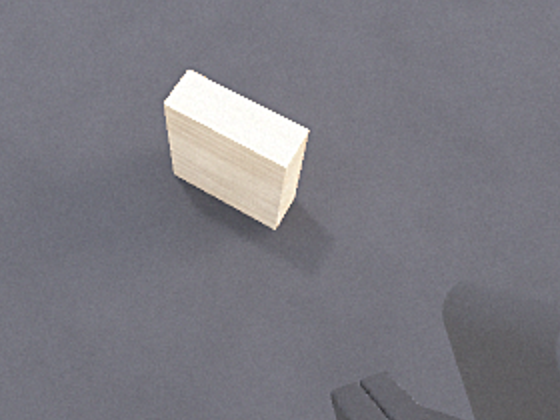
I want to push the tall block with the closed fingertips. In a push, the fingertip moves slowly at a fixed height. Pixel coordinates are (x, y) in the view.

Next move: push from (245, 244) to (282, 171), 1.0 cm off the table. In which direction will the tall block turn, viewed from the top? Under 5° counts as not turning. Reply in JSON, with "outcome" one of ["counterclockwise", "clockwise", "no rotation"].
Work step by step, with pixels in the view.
In the view, it goes mostly up.
The center of mass is at (234, 154). Projected to the push's height, it's at (233, 177).
The push's line passes right of the center of mass.
Pushing up, right of the center of mass, turns it counterclockwise.
Answer: {"outcome": "counterclockwise"}
